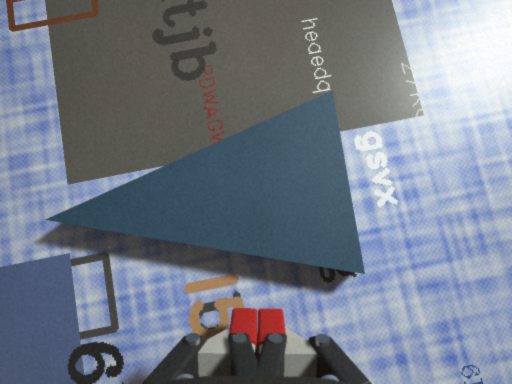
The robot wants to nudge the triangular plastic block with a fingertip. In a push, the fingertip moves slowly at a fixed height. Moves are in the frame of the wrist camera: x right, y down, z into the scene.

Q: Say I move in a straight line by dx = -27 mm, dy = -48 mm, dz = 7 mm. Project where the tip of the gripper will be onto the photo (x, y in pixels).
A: [190, 207]

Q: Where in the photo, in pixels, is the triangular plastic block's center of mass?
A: [248, 194]

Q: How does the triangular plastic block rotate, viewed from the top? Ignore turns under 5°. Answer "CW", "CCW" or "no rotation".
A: CW
